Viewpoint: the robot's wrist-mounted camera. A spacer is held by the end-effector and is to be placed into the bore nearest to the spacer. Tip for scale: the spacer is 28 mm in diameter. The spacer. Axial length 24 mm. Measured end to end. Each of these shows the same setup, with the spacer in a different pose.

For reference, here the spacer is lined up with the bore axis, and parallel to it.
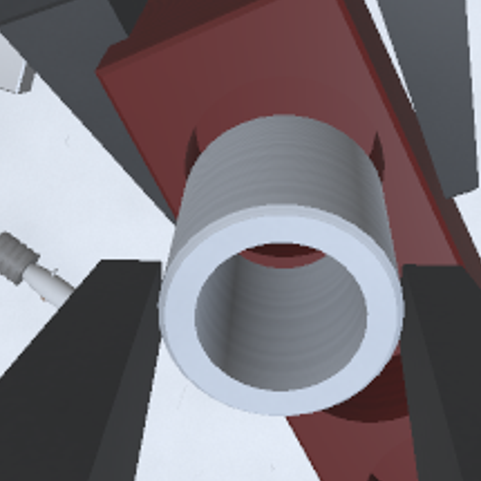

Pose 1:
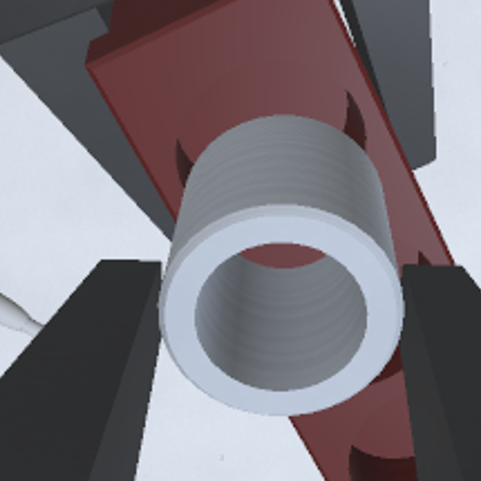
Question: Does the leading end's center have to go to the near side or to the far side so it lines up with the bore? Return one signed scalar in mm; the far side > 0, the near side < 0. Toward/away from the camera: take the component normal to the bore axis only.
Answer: -0.3
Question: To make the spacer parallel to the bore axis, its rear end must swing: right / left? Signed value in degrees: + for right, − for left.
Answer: +8.3
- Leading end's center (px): [283, 207]

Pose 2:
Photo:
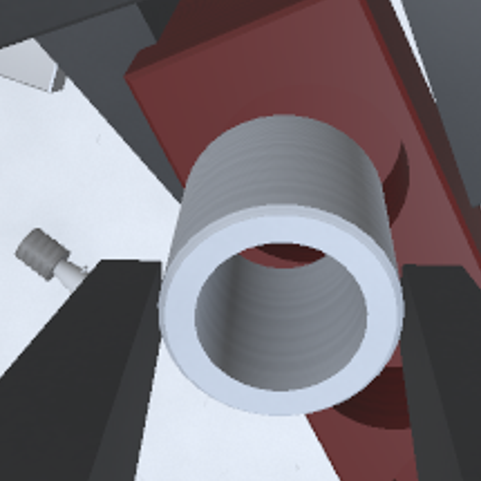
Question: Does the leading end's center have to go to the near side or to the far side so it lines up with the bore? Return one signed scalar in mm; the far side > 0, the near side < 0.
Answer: +1.2
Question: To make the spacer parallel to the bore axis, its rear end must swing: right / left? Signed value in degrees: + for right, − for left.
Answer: -2.2
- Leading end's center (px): [283, 207]

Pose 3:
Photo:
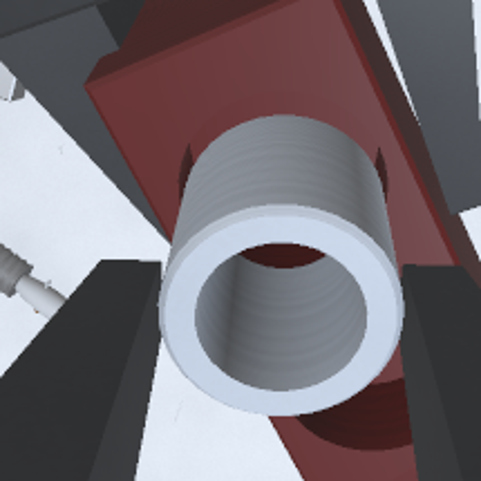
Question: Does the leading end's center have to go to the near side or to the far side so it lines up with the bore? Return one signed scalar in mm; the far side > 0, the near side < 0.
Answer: -0.4
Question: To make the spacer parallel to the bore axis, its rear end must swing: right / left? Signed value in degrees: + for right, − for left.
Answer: 0.0
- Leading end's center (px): [284, 207]

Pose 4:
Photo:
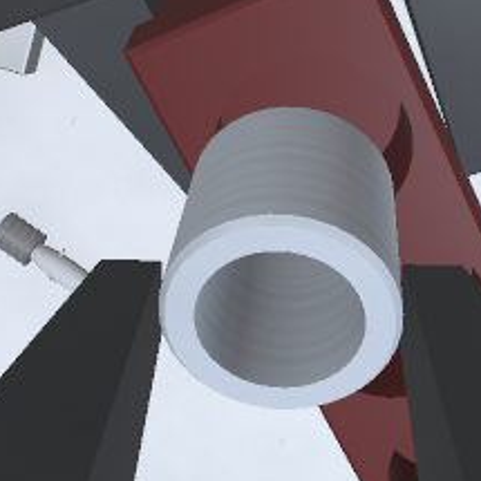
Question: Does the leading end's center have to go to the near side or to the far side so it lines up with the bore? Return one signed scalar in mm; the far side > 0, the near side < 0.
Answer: -0.6
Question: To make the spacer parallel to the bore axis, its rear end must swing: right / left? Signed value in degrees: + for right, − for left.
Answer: +4.5
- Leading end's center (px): [292, 195]

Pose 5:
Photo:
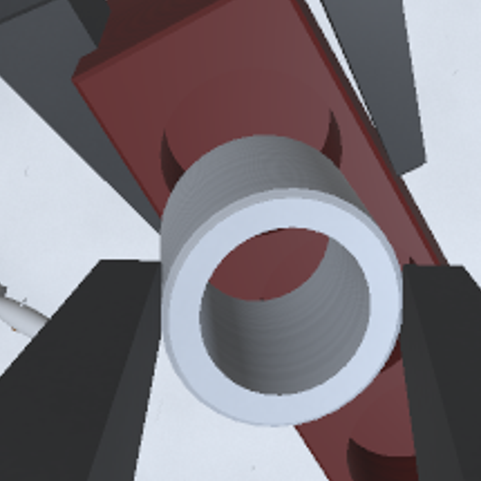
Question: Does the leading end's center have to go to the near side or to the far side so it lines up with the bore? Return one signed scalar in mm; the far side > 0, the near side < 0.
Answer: -0.6
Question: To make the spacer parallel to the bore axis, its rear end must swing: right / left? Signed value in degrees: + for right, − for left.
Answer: -4.2
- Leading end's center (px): [261, 233]

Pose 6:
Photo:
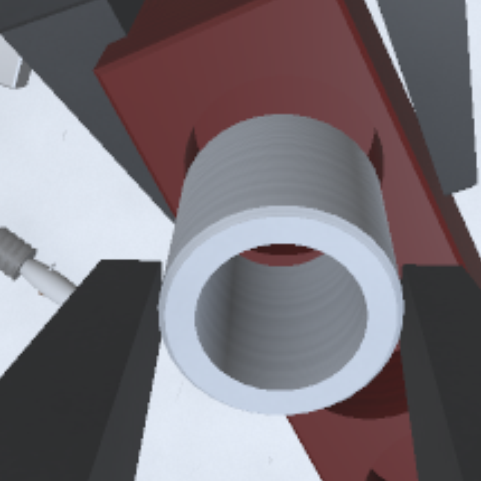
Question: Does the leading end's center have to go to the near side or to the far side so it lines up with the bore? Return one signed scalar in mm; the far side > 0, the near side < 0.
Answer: 0.0
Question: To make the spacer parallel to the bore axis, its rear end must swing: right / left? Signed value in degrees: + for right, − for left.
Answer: -0.5
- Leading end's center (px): [281, 205]

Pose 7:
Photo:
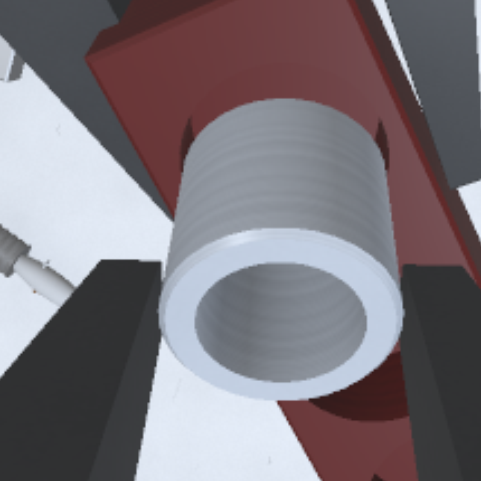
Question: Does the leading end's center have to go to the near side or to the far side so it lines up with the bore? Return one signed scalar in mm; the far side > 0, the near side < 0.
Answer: 0.0
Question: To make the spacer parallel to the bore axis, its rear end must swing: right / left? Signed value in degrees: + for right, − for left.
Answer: +0.7
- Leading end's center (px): [284, 181]
